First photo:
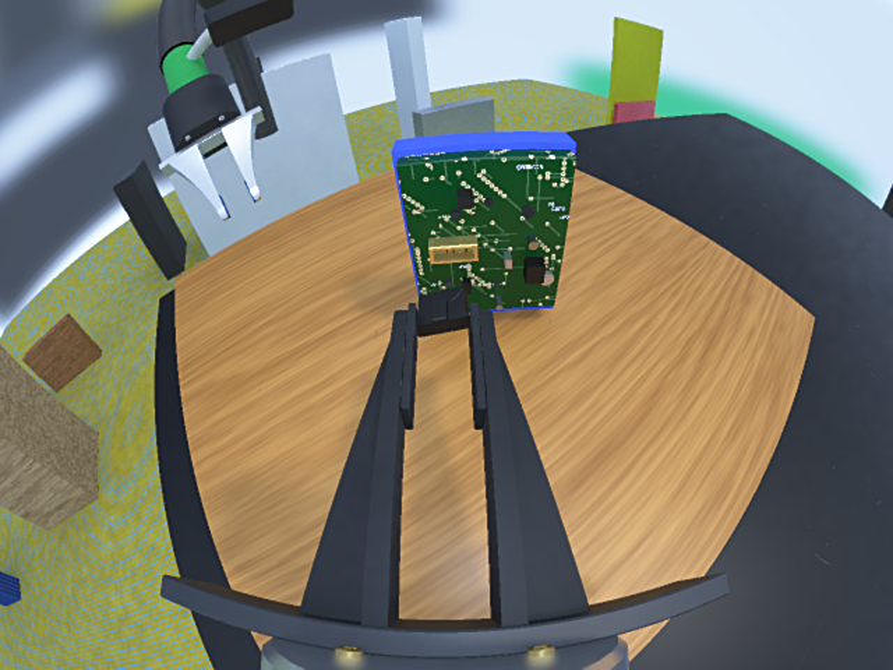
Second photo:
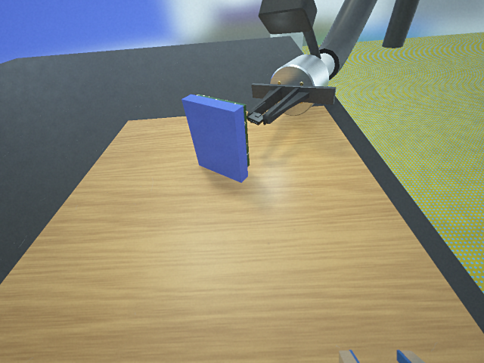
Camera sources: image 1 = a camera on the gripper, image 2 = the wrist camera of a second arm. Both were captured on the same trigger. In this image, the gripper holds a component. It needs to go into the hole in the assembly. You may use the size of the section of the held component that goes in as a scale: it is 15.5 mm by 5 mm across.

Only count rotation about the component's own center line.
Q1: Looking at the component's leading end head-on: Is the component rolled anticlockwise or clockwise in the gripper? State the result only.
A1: clockwise
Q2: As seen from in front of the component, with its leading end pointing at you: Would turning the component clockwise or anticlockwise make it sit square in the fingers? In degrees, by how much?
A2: 16° anticlockwise
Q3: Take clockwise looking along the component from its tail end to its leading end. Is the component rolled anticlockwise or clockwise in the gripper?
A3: anticlockwise
